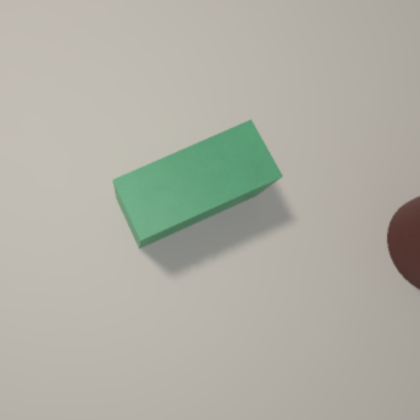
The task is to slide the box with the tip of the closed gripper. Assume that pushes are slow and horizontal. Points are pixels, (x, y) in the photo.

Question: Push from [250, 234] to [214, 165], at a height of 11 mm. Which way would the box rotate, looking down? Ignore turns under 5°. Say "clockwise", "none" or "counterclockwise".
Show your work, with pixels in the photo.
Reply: In the photo, it goes mostly up.
The center of mass is at [191, 188]. Projected to the push's height, it's at [189, 192].
The push's line passes right of the center of mass.
Pushing up, right of the center of mass, turns it counterclockwise.
Answer: counterclockwise
